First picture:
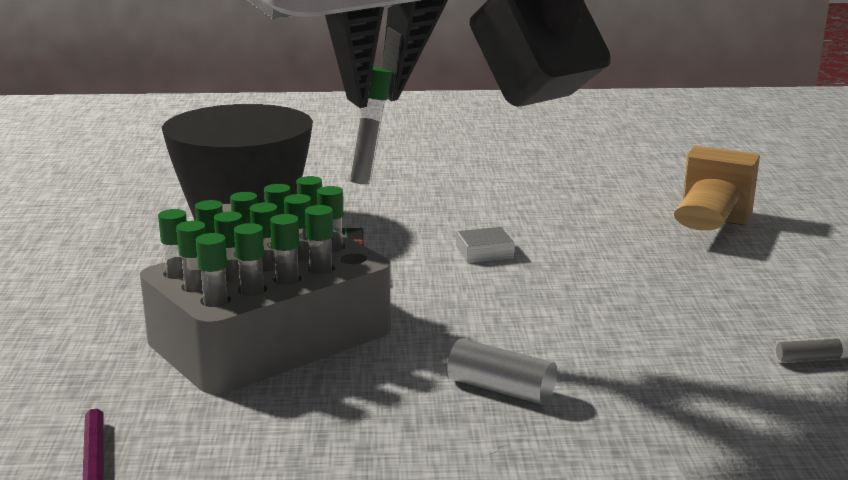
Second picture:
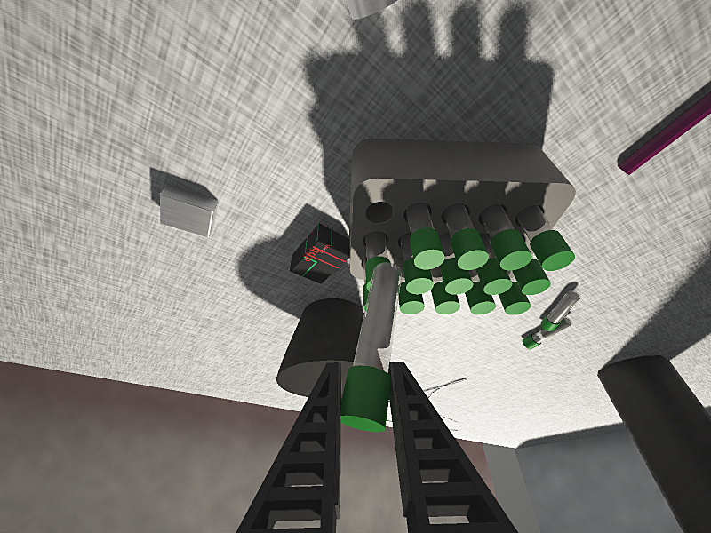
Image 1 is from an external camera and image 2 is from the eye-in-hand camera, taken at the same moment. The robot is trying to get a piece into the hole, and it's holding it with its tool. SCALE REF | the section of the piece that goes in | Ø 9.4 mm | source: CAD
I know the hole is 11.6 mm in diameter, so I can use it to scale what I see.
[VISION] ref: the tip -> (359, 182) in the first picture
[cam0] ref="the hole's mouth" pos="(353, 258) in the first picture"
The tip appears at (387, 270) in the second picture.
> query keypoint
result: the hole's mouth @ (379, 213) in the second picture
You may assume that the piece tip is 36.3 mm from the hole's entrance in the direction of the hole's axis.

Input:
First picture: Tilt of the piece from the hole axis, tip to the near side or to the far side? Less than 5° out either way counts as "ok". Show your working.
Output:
Tip at (359, 182)
30 mm back along its center line: (371, 110)
If it were straight, that would be at (357, 111)
The difference has a component of 2.6 px to the far side
At about 0.69 px/mm, that's 2.6 / 0.69 = 3.8 mm
Its back end leans asin(3.8 / 30) = 7° that way, so its tip points to the near side
Answer: Near side
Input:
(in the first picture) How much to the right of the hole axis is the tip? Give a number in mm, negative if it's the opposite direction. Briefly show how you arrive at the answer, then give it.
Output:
Tip at (359, 182), hole at (353, 258)
Gap along the axis ≈ 36.3 mm
Pushed straight in, it lands at (361, 262)
Its miss has a component of 8.1 px right
Scale that way ≈ 2.34 px/mm
Offset = 8.1 / 2.34 = 3.5 mm
Answer: 3.5
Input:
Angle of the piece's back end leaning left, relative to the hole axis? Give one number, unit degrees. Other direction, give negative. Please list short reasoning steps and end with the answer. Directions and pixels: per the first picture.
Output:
Tip at (359, 182)
30 mm back along its center line: (371, 110)
If it were straight, that would be at (357, 111)
The difference has a component of 13.7 px right
At about 2.47 px/mm, that's 13.7 / 2.47 = 5.5 mm
Its back end leans asin(5.5 / 30) = 11° that way, so its tip points left
Answer: -11
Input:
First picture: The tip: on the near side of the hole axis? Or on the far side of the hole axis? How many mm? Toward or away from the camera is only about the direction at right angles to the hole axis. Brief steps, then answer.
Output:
The first picture: tip at (359, 182), hole at (353, 258)
The second picture: tip at (387, 270), hole at (379, 213)
Let g be the gap along the axis, d the offset away from the first picture's camera, and s the offset to the right in the first picture
s ≈ 3.5 mm
In the first picture it looks 31.6 mm out along the axis: 0.91 g + 0.4 d = 31.6
In the second picture it looks 0.5 mm across the axis (right is positive): -0.72 d - 0.7 s = 0.5
Solving: g = 36.5 mm, d = -4.1 mm
Answer: 4.1 mm to the near side
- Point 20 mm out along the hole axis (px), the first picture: (352, 215)
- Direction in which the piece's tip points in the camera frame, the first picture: [-0.18, 0.95, 0.26]
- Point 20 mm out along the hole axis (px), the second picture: (383, 246)
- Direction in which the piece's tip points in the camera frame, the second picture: [0.20, -0.74, 0.64]
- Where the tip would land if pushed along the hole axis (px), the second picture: (379, 203)
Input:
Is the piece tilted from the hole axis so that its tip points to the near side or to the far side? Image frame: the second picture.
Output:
Far side
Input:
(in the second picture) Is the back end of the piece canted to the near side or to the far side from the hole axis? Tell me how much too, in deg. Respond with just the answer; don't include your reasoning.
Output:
3° to the near side
